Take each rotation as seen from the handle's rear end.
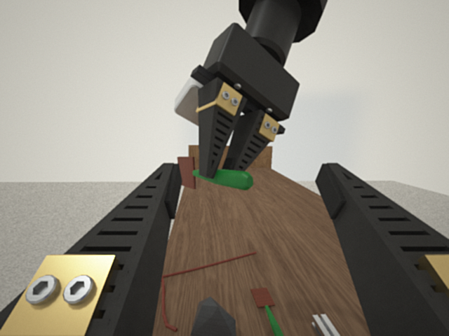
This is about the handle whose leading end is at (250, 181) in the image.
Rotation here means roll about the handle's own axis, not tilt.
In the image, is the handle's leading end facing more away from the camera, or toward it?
toward

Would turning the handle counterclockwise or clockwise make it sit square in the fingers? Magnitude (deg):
counterclockwise, 26.6 degrees
